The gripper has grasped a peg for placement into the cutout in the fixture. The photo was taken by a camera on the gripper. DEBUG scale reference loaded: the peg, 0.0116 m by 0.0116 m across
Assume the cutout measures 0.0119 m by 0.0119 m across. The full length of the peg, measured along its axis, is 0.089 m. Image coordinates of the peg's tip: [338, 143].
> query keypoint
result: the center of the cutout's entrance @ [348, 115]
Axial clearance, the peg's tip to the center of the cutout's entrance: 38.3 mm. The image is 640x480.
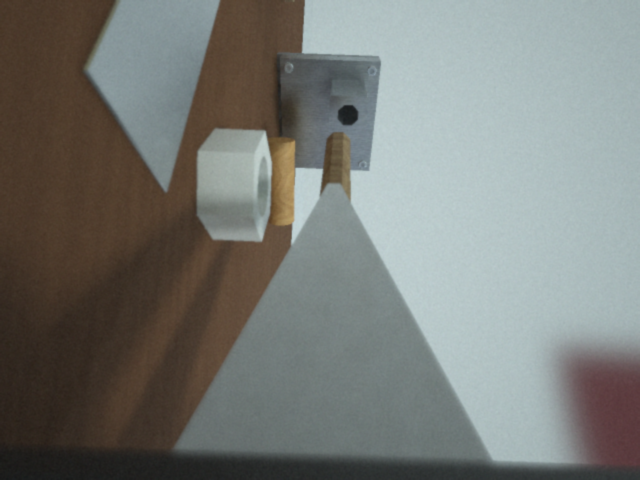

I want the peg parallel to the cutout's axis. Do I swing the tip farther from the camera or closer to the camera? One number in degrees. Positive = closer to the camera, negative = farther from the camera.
-0.8

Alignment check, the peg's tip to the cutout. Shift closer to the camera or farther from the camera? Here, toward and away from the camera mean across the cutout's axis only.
Closer

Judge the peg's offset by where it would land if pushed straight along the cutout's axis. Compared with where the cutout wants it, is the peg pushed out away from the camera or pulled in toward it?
Pushed out

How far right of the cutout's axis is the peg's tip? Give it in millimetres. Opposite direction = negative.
-5.5

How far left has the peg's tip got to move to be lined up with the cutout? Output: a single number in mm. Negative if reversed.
-5.5
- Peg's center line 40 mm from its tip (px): [336, 180]
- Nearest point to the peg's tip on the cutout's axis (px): [349, 139]
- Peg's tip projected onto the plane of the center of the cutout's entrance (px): [338, 118]
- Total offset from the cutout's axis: 5.7 mm
